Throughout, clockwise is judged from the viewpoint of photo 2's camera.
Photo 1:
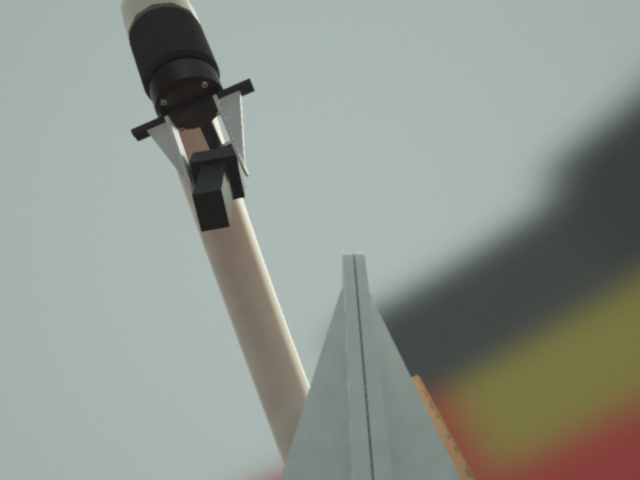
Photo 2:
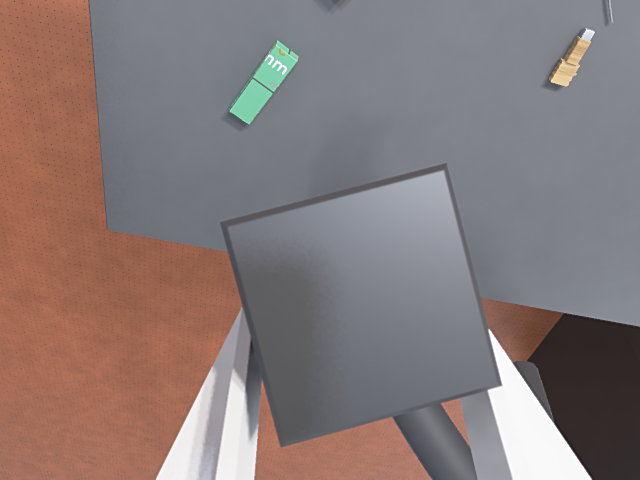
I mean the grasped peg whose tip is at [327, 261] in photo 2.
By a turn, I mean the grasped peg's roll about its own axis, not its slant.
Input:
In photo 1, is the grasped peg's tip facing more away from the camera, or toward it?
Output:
Toward
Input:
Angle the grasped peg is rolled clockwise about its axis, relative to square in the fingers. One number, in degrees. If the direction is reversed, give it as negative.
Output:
-13
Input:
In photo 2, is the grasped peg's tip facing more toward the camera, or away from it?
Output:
Away
